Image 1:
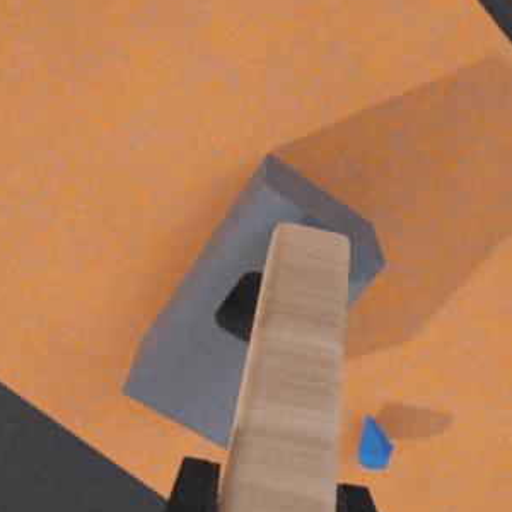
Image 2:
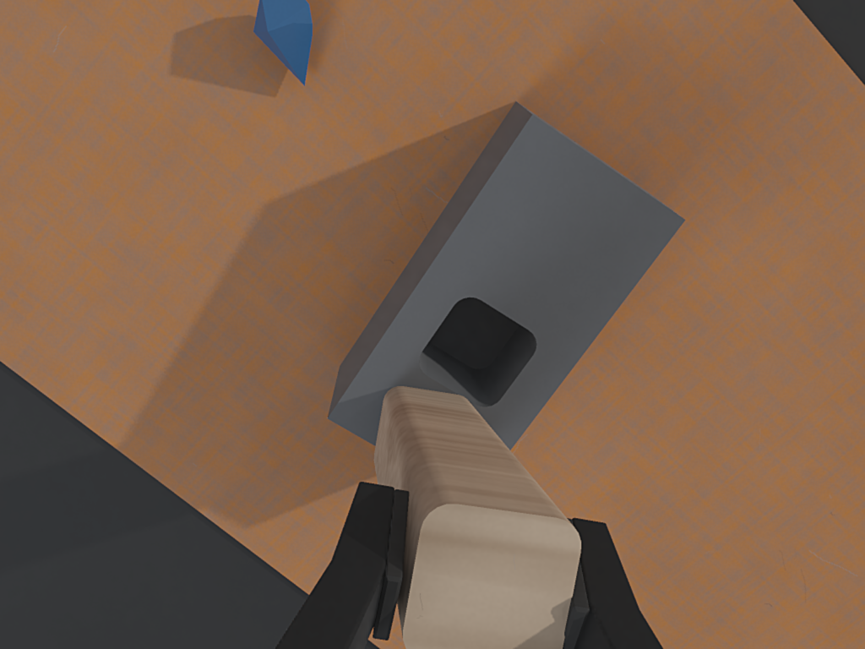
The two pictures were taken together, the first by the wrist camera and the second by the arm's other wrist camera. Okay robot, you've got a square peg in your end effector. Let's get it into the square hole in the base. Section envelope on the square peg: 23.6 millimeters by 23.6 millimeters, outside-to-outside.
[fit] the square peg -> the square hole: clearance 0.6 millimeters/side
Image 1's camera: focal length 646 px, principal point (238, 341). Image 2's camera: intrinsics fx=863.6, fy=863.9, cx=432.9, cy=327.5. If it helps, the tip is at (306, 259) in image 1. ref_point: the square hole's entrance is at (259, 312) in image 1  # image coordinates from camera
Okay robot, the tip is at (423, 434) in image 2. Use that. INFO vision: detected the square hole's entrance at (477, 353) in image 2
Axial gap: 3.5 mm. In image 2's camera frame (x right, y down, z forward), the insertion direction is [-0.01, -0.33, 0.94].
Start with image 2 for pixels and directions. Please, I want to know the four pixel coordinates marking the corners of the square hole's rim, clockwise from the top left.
(464, 289), (544, 340), (490, 413), (411, 366)
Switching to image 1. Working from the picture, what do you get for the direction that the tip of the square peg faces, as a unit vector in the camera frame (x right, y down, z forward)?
[0.15, -0.70, 0.70]
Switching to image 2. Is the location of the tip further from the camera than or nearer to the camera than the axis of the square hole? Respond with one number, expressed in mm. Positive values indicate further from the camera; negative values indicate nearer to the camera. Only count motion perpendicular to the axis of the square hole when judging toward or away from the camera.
20.2
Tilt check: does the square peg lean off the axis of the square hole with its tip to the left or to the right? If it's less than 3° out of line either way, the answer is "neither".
Left
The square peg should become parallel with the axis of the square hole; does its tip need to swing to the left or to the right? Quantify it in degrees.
Right, 6°
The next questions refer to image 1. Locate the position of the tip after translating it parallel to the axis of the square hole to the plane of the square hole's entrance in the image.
(305, 254)
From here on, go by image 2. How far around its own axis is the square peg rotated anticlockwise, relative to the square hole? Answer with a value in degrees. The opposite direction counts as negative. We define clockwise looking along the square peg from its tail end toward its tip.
23
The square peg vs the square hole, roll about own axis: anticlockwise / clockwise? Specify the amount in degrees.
Anticlockwise, 23°
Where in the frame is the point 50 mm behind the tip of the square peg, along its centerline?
(446, 486)
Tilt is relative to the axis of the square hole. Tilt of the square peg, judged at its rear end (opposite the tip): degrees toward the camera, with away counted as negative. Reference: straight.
14°
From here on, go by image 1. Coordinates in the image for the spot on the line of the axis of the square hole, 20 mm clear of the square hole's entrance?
(257, 343)
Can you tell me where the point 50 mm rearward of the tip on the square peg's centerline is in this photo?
(290, 377)
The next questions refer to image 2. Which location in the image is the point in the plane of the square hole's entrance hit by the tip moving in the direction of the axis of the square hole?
(422, 428)
